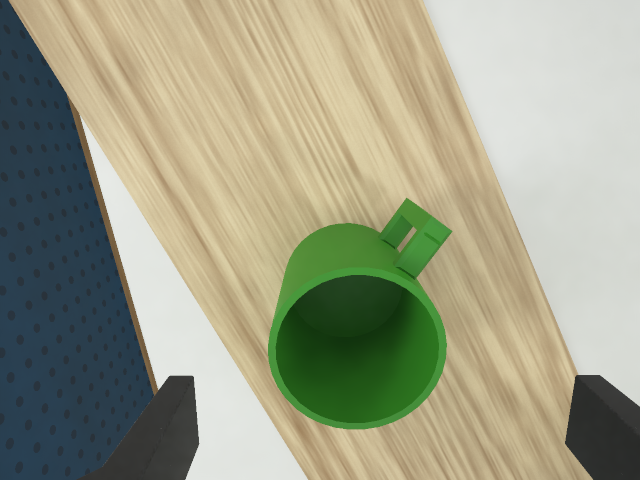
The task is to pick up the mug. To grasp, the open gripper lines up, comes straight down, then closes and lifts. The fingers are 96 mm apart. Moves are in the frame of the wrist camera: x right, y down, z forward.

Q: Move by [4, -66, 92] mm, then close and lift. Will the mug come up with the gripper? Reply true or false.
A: false
